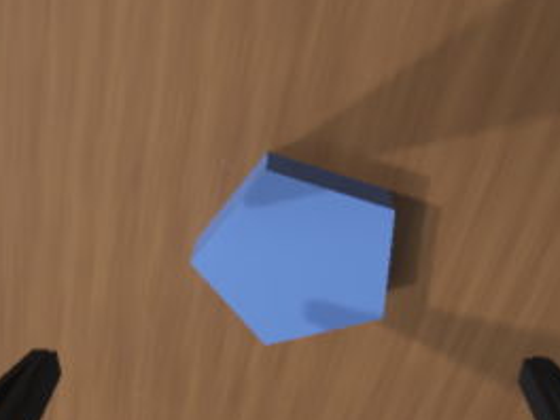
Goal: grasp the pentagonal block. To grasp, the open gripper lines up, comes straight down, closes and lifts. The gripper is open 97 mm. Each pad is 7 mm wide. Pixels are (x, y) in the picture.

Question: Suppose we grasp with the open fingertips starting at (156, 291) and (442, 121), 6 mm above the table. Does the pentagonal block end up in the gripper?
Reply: Yes
